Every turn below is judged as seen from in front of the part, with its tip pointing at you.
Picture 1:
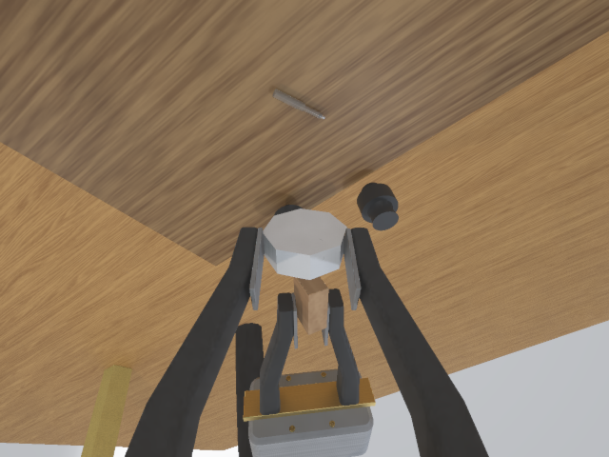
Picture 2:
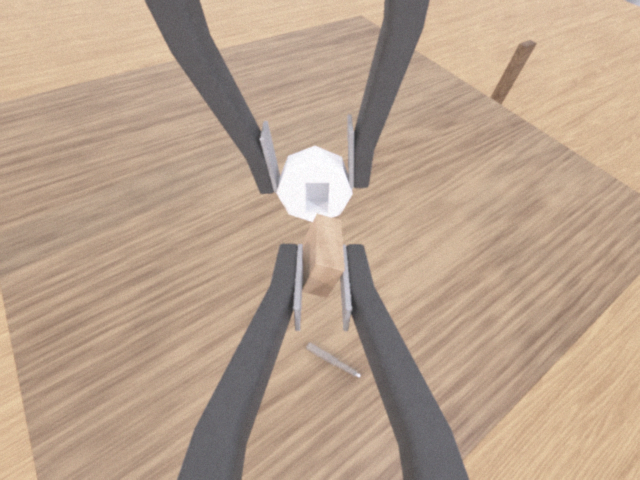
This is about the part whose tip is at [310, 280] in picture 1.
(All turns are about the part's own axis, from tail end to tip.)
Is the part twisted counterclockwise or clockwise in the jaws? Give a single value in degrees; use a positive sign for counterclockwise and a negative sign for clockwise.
20
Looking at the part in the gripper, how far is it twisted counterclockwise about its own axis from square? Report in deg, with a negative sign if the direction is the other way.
20
